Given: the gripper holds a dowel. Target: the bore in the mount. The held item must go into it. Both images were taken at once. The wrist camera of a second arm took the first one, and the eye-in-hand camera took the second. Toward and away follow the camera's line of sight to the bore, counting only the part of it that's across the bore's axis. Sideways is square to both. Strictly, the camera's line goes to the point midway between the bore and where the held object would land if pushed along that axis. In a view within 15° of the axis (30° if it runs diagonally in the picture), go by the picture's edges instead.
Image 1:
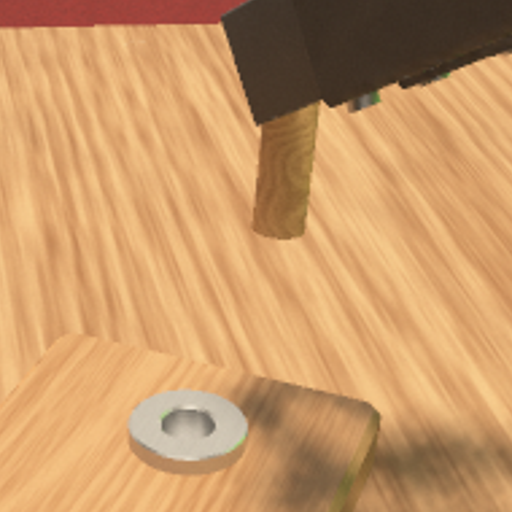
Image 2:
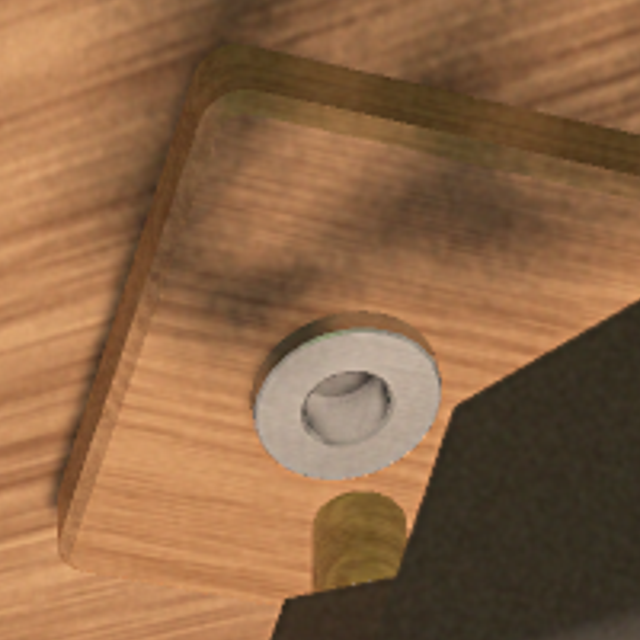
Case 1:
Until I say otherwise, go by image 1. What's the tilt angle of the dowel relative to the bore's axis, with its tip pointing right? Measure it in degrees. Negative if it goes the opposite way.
-1.2
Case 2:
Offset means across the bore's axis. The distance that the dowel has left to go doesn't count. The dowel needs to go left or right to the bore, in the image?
Left
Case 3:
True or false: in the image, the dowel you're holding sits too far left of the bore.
False
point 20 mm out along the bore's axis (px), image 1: (191, 331)
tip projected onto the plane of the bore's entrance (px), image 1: (262, 411)
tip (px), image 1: (278, 229)
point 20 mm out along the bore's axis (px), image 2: (370, 514)
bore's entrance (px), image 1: (188, 422)
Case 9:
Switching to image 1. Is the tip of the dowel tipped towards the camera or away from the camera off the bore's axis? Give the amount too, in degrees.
6.8° towards
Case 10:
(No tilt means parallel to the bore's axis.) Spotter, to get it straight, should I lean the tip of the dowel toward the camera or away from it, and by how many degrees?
Away from the camera, 6.8°
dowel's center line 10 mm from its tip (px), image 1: (284, 172)
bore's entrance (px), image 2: (347, 409)
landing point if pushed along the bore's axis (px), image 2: (314, 313)
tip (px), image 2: (359, 527)
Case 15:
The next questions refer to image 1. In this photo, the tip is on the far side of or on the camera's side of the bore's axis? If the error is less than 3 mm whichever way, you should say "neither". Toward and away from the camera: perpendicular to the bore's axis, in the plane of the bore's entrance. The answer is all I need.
far side
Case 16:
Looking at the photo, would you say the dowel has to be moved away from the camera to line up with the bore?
No
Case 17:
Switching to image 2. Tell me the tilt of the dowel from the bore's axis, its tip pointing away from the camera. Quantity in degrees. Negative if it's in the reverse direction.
3.0
